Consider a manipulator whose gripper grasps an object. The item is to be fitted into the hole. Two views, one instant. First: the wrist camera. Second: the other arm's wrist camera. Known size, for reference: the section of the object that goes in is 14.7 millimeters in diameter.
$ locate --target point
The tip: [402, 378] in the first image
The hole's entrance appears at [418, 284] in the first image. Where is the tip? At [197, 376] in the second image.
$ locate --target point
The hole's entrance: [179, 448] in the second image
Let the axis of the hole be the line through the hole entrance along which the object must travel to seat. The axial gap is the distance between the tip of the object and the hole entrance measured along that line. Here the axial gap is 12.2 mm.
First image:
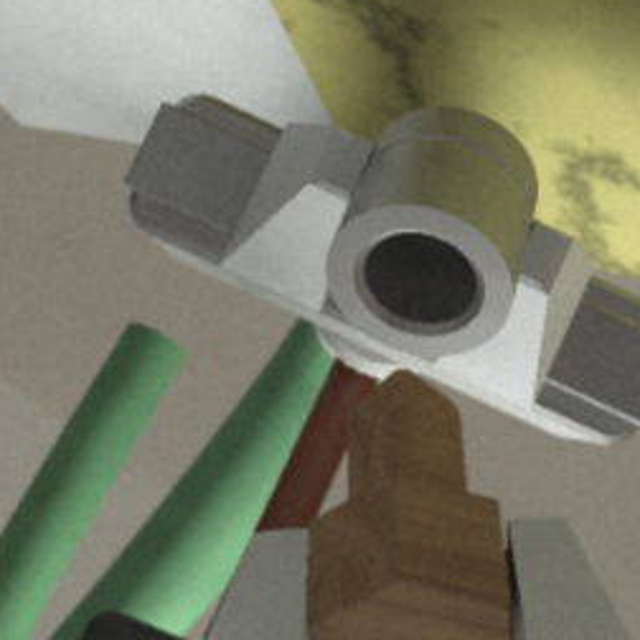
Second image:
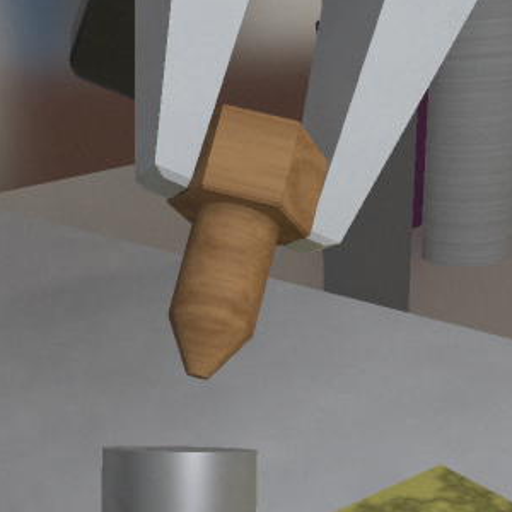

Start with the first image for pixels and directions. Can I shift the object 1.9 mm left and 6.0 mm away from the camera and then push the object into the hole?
Not yet. That move goes the wrong way. Swing the object's rear end 14 degrees left and 4 degrees away from the camera, pivoting on its tip. Move the object 1.9 mm left and 6.0 mm towards the camera. Then push it straight in.
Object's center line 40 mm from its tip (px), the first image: [414, 633]
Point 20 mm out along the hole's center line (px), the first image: [384, 383]
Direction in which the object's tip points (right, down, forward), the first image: [-0.04, -0.67, 0.74]
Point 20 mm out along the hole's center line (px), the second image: [181, 333]
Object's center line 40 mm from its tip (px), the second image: [255, 152]
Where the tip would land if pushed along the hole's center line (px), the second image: [195, 450]
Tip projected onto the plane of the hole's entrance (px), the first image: [421, 319]

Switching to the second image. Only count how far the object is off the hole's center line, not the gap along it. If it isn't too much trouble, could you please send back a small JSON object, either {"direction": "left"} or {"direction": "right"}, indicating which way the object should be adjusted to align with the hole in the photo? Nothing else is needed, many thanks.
{"direction": "left"}

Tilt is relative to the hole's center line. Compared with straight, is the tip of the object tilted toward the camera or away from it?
The tip is tilted 6° toward the camera.

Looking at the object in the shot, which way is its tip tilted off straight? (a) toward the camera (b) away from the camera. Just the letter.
a
